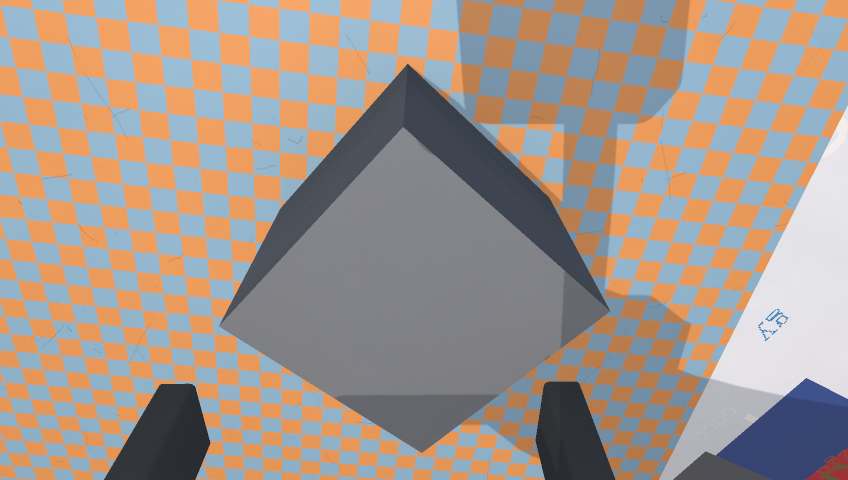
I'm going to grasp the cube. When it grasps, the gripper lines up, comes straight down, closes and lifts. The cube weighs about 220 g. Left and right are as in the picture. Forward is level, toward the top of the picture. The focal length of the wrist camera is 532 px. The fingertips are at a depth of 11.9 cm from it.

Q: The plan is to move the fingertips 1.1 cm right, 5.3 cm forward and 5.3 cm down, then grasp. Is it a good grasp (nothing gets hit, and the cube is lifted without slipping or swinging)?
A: No.
